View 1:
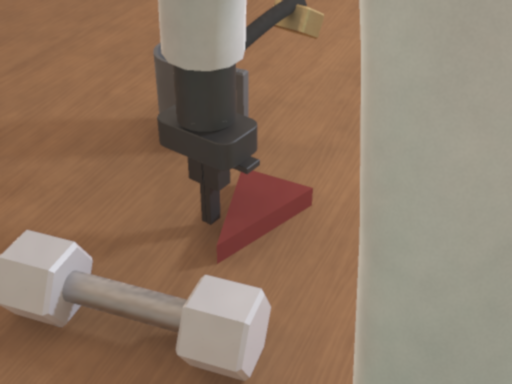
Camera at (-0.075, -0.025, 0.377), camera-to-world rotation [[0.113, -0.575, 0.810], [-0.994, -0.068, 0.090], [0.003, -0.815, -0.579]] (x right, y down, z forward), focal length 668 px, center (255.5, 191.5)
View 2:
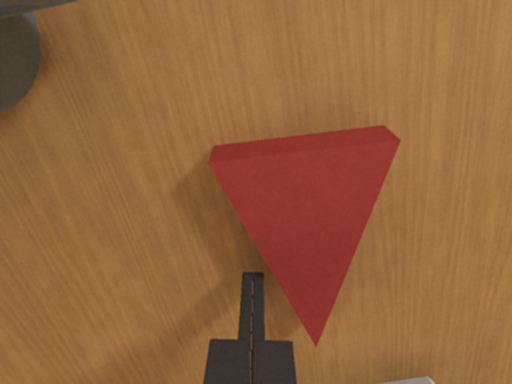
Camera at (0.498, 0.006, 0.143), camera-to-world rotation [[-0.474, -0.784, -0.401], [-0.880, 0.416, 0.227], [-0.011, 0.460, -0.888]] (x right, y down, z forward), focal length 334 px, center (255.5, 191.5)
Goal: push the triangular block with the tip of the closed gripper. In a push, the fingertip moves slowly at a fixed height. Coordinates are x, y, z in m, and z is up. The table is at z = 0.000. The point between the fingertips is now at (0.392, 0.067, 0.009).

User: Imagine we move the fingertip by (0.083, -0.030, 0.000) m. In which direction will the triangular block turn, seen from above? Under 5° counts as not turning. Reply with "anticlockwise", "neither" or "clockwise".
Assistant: clockwise
